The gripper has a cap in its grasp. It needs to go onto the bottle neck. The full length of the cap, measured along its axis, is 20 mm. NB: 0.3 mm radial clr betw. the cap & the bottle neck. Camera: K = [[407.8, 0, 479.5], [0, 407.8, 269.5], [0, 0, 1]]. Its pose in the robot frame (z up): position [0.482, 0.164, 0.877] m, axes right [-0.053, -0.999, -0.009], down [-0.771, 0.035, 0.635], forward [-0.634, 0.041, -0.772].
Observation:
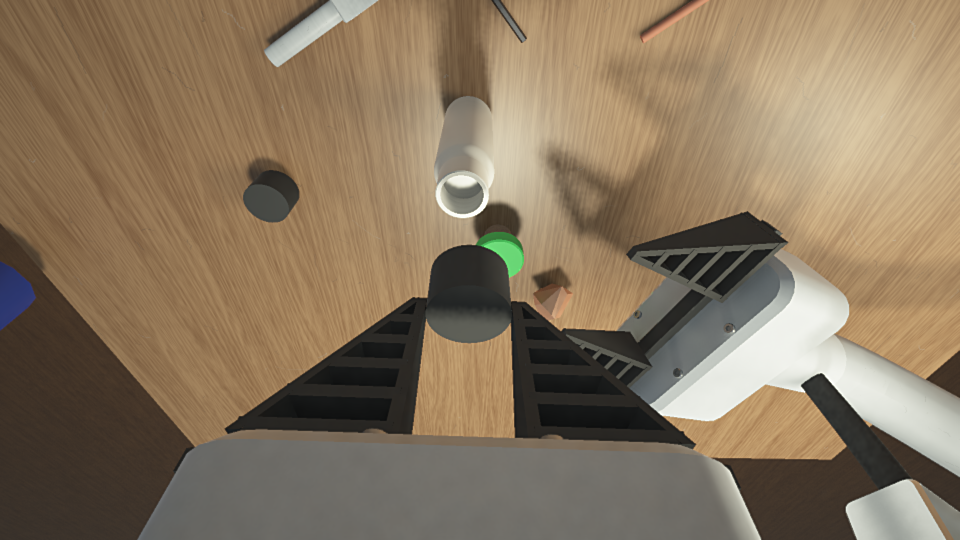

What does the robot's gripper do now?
Swing the cap's rear end 2° toward the camera, pivoting on its leading end. Move the cap 5.0 mm left and 7.7 mm toward the camera. Then slide it straight on.

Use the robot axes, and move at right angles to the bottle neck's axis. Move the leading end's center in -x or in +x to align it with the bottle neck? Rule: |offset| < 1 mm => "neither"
+x

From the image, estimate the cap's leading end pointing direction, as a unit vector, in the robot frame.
[0.04, 0.01, -1.00]

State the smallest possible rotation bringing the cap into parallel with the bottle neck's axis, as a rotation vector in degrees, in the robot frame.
[-1, 2, 0]

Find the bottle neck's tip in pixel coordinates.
(462, 195)

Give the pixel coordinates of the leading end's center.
(469, 274)

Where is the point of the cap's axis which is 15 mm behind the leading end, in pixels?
(469, 305)

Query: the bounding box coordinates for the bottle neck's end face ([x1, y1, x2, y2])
[436, 172, 487, 217]

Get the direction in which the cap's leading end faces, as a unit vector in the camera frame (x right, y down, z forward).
[0.00, -0.67, 0.74]

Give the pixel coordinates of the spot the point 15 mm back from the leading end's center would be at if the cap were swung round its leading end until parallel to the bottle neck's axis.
(468, 303)

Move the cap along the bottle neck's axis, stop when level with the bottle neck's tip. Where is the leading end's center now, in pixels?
(472, 211)
